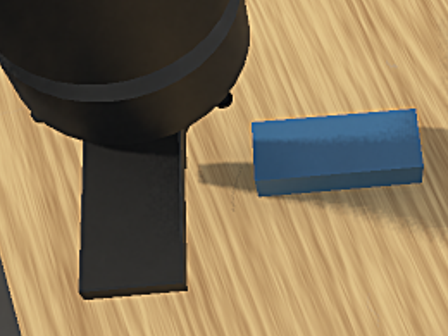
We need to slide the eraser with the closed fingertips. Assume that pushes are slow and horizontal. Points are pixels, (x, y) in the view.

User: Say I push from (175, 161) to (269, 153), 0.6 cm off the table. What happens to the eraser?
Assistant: It slides along with almost no turn.
